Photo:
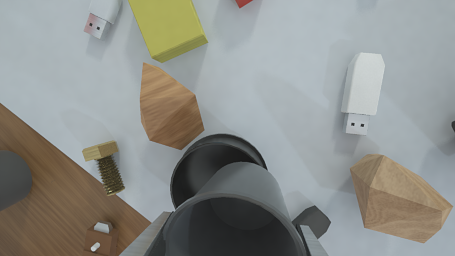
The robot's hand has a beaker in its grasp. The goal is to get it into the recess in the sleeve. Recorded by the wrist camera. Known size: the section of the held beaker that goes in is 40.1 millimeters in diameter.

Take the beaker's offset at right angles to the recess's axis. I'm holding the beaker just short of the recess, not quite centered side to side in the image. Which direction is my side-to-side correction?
Leftward.
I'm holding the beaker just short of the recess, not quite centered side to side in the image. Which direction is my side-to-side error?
Rightward.
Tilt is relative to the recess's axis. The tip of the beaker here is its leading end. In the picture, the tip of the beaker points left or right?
right
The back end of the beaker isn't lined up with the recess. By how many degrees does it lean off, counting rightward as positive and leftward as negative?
-4°
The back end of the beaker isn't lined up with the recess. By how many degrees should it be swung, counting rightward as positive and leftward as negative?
+4°
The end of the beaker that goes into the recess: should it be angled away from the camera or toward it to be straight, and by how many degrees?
Away from the camera, 6°
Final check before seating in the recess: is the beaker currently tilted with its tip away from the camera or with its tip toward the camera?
It is tilted with its tip 6° toward the camera.
